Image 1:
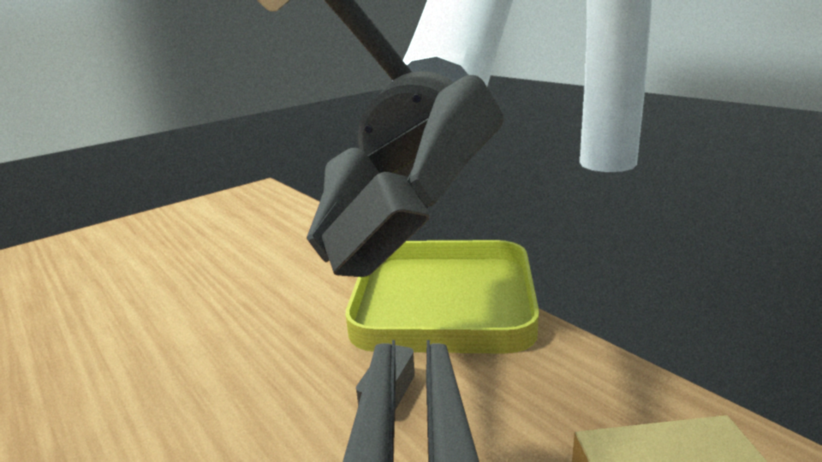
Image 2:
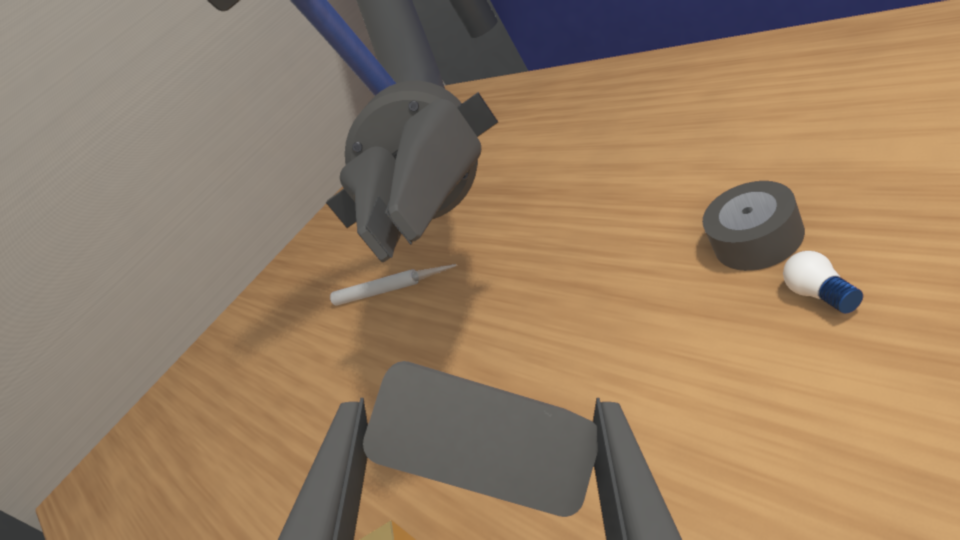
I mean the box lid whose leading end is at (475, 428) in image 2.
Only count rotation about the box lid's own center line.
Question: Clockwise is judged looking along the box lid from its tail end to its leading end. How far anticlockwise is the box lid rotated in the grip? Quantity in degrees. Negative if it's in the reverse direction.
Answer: -17
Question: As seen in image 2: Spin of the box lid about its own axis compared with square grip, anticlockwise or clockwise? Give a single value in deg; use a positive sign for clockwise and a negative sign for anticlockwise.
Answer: +17
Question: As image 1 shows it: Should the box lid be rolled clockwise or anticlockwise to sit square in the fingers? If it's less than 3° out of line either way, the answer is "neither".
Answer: clockwise
